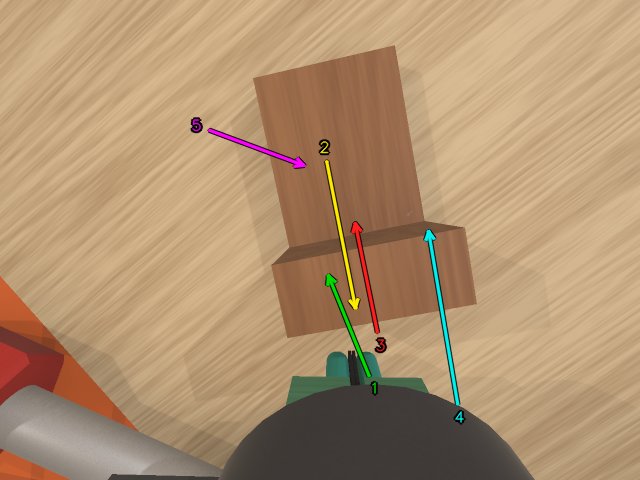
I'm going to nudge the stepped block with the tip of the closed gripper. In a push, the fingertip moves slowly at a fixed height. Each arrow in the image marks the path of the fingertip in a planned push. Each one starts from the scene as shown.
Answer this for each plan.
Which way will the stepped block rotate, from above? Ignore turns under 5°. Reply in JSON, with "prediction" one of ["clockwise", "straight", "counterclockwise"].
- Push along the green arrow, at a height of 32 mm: {"prediction": "clockwise"}
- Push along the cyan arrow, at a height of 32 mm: {"prediction": "counterclockwise"}
